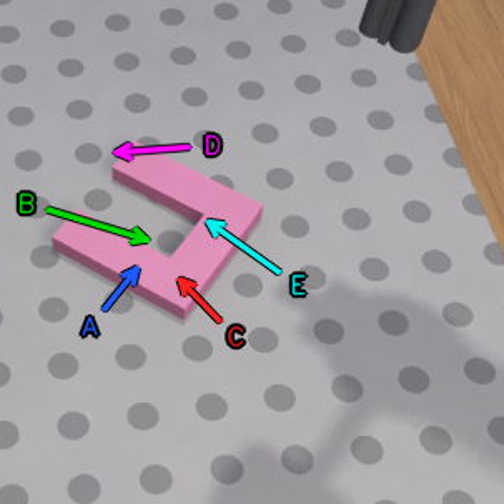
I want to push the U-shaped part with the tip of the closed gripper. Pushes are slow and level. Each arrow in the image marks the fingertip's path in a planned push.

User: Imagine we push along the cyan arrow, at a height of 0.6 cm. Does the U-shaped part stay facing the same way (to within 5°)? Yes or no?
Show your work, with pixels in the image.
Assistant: The push goes from (278, 272) to (208, 222).
In the image, it goes mostly left.
The center of mass is at (166, 231).
The push's line passes above the center of mass.
Pushing left, above the center of mass, turns it counterclockwise.
Answer: No
